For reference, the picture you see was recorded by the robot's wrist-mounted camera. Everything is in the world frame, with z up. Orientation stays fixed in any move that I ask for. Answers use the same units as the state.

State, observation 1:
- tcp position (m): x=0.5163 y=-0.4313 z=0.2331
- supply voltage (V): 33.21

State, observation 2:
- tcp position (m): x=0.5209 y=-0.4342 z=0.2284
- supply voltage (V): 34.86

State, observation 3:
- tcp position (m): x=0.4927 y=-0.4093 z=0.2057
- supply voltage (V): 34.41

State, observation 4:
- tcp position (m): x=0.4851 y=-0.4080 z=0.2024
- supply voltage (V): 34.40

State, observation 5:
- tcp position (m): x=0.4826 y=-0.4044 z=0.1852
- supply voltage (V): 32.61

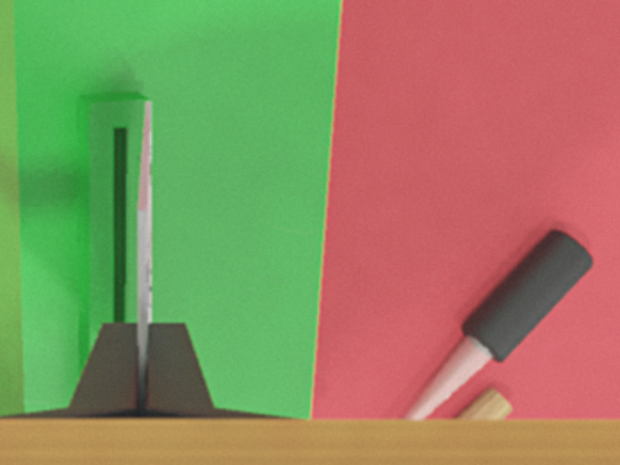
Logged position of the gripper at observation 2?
x=0.5209 y=-0.4342 z=0.2284
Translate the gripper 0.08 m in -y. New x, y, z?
x=0.4826 y=-0.4844 z=0.1852
